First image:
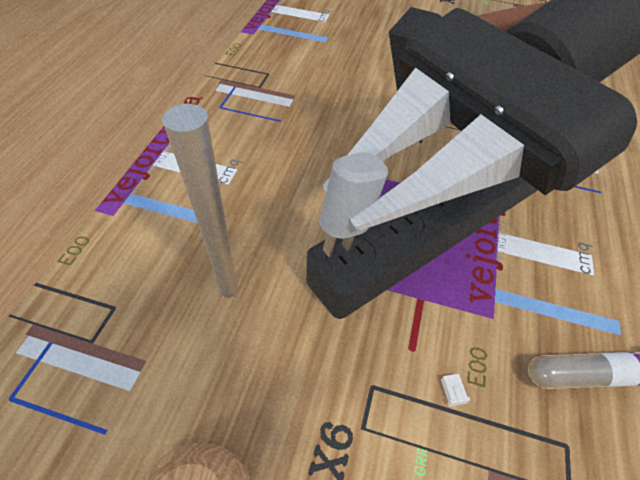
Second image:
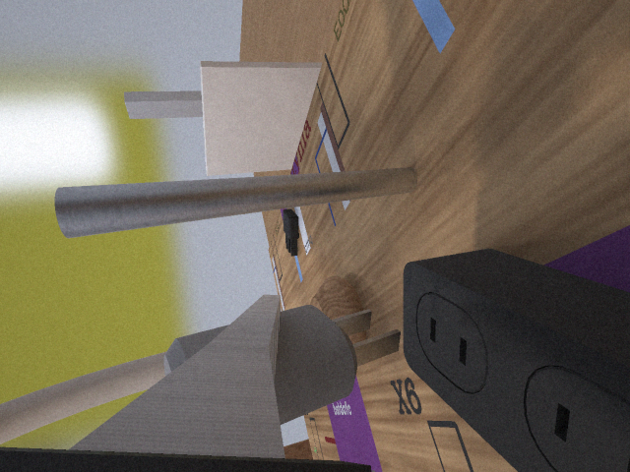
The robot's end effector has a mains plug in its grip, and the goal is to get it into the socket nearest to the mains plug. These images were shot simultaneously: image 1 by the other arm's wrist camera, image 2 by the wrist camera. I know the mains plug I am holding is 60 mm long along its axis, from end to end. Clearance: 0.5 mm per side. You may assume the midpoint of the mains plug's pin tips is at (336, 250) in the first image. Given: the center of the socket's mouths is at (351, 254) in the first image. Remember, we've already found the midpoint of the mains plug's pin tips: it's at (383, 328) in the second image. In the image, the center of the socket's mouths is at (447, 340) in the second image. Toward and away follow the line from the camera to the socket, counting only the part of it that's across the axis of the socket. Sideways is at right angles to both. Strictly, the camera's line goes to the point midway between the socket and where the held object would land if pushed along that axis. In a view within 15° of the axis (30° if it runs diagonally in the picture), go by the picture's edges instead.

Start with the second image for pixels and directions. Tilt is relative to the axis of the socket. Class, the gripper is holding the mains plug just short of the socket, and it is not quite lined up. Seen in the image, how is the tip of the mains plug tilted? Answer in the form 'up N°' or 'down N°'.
up 5°
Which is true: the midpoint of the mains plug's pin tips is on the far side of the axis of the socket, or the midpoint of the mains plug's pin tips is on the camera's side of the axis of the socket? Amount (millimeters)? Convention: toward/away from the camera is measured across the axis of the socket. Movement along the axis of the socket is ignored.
9.6 mm to the far side
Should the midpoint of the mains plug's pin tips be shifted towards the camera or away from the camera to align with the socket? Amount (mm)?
9.6 mm towards
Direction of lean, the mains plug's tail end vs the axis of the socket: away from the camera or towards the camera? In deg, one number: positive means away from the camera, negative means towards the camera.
-11
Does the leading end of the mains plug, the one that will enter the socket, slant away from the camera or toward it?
away
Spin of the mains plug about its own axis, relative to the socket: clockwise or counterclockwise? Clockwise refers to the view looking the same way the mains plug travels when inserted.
Clockwise
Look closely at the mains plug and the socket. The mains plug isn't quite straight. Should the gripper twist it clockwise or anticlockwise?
anticlockwise
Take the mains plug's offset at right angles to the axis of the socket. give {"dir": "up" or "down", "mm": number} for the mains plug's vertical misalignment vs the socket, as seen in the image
{"dir": "up", "mm": 7.1}
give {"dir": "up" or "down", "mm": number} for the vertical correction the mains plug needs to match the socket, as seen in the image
{"dir": "down", "mm": 7.1}
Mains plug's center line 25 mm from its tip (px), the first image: (345, 217)
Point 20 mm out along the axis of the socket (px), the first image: (354, 234)
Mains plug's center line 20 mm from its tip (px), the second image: (327, 347)
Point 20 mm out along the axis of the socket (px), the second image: (383, 356)
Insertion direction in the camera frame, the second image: [0.94, -0.13, 0.30]
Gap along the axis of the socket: 13.2 mm
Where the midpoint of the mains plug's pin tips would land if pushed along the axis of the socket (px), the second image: (421, 319)
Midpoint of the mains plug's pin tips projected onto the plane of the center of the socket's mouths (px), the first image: (334, 263)
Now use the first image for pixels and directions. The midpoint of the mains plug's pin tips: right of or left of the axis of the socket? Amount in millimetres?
9.0 mm left
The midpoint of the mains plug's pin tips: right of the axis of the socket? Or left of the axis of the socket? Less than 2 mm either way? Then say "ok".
Left
